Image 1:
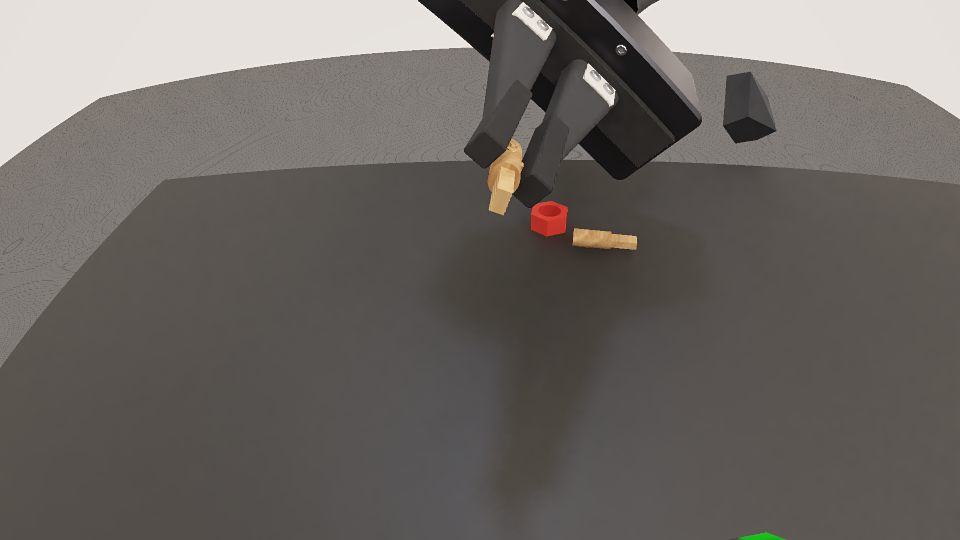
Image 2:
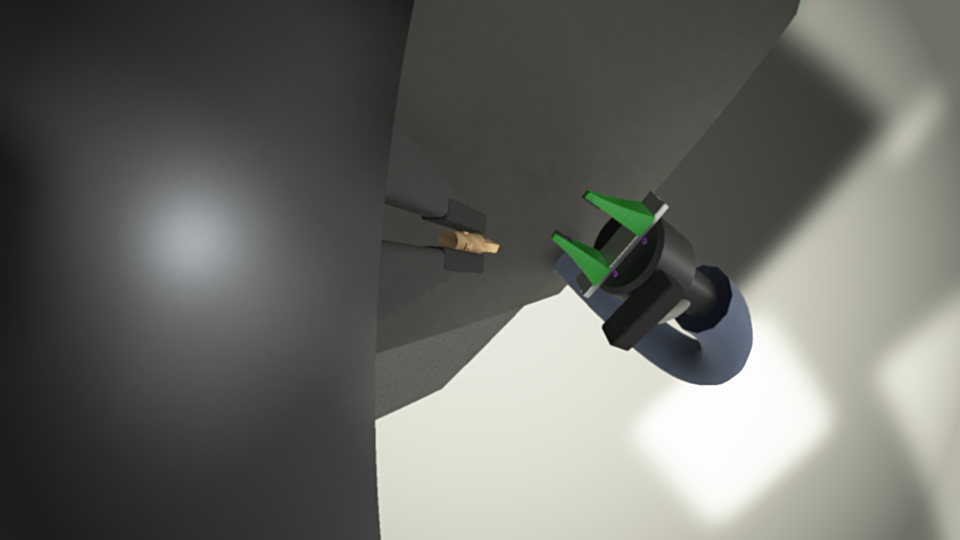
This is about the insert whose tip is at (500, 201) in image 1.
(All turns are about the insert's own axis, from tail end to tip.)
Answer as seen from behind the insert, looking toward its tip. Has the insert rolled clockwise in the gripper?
Yes
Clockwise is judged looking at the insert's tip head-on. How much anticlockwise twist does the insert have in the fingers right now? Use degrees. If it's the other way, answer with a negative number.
23
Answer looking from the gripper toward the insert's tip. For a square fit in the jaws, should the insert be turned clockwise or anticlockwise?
Anticlockwise
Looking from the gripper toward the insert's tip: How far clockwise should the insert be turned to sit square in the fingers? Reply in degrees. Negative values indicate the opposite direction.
-23
